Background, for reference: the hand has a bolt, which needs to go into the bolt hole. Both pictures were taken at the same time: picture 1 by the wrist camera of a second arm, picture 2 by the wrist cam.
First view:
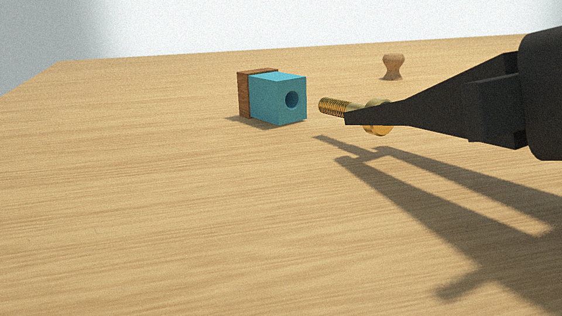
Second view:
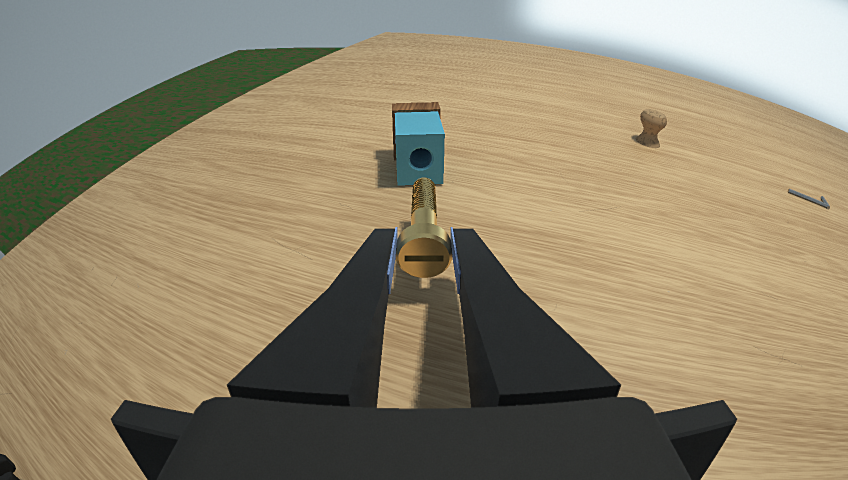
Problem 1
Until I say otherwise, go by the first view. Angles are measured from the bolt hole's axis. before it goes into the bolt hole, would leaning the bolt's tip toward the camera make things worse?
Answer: no
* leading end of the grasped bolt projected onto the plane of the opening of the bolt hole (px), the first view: x=291, y=97
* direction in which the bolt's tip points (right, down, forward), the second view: [0.00, -0.58, 0.81]
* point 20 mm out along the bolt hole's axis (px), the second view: x=424, y=178
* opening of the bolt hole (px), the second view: x=420, y=159
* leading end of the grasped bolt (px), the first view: x=323, y=104
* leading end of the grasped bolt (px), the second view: x=424, y=187
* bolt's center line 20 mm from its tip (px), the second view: x=424, y=211
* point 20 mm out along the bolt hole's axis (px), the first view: x=313, y=104
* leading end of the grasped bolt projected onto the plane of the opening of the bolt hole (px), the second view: x=419, y=156
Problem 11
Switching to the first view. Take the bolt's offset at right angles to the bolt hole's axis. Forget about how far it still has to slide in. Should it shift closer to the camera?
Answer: No
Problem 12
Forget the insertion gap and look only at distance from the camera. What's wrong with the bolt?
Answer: Too close to the camera.
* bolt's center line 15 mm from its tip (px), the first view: x=340, y=108
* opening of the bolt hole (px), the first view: x=292, y=99
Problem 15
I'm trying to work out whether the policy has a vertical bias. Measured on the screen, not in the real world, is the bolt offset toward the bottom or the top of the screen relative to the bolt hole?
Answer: Top
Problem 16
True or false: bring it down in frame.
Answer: True
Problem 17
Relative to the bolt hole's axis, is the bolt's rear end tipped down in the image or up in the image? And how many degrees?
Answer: 0°
